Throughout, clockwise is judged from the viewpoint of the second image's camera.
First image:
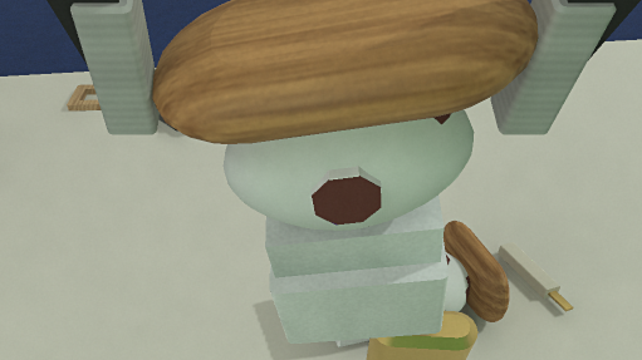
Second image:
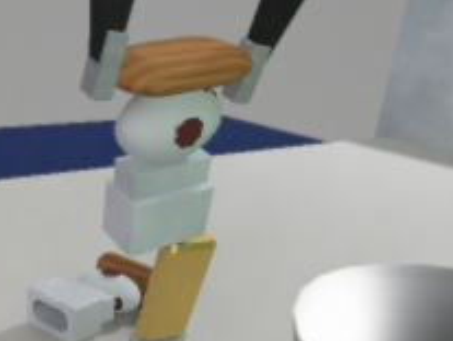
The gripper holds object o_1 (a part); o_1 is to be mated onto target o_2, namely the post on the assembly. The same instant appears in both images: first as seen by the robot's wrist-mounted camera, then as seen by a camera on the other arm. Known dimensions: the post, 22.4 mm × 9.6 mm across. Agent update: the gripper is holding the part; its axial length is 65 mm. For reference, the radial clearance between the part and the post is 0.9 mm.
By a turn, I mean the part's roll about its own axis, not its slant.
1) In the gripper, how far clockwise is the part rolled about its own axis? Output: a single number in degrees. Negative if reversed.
1
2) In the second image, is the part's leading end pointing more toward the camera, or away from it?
away
